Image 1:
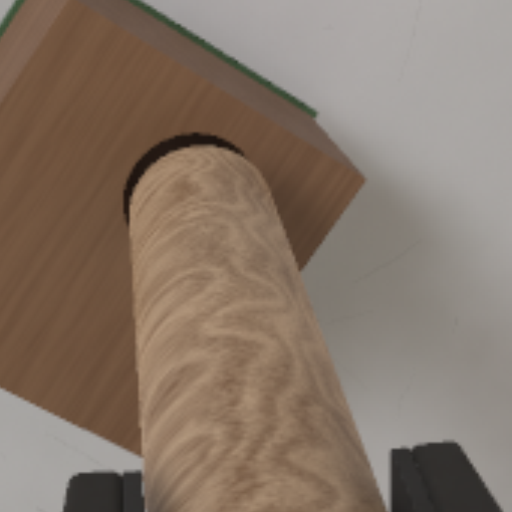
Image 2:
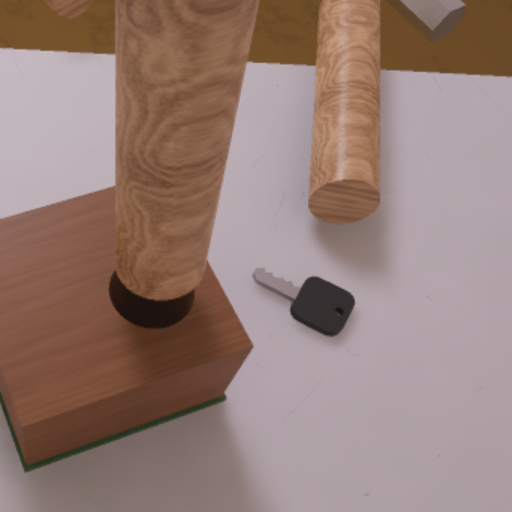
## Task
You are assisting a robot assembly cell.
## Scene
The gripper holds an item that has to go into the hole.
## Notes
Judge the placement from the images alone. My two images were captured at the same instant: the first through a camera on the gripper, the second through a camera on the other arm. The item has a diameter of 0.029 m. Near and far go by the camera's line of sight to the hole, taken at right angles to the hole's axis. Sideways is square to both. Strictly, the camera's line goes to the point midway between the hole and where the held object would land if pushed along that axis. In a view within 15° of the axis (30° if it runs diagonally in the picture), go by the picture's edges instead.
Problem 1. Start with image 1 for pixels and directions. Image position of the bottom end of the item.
(201, 214)
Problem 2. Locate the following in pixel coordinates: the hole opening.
(191, 198)
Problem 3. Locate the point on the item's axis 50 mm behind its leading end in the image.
(226, 334)
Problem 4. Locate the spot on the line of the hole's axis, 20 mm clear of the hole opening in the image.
(210, 236)
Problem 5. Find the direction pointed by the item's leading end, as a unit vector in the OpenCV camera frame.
[-0.06, -0.26, 0.96]
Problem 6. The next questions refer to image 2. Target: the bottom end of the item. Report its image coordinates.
(160, 262)
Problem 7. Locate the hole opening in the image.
(151, 290)
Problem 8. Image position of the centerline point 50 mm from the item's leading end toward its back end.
(171, 145)
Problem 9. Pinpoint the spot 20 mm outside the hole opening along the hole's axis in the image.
(160, 257)
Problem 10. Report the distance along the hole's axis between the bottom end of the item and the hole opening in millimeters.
13.8 mm
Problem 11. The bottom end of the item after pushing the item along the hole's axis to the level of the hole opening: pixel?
(154, 284)
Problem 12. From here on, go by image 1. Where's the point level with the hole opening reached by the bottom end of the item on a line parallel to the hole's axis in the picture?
(189, 188)
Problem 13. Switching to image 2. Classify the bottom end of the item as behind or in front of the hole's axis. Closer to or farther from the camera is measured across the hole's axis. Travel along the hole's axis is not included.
behind
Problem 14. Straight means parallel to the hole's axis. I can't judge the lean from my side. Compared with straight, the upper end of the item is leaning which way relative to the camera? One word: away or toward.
away
